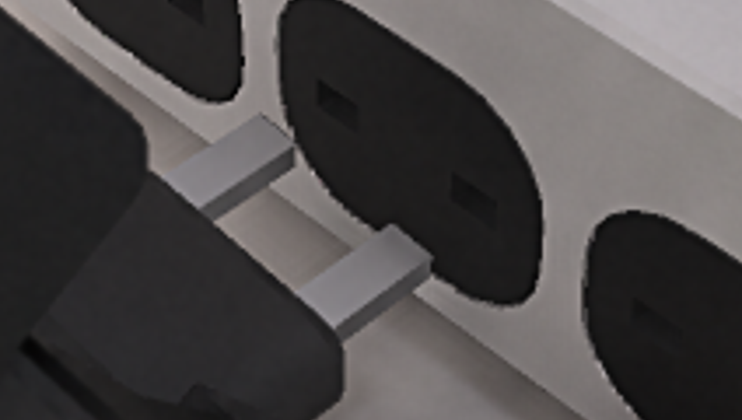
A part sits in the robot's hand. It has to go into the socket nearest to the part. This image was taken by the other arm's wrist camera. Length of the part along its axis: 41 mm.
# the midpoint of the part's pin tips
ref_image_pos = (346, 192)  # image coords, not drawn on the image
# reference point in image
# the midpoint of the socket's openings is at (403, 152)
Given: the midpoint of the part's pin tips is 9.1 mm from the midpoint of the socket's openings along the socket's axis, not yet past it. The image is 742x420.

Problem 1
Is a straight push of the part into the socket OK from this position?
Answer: No. Turn the part 5° counterclockwise, as seen from its rear end. Then slide it straight in.
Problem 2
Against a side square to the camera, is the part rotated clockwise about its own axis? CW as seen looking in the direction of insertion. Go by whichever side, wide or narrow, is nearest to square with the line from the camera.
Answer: no
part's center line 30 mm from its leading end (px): (139, 335)
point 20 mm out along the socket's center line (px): (276, 241)
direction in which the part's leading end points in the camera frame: [0.69, -0.50, 0.52]
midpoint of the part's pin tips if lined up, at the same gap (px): (347, 192)
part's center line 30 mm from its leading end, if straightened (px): (141, 334)
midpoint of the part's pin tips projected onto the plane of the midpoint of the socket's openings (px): (402, 152)
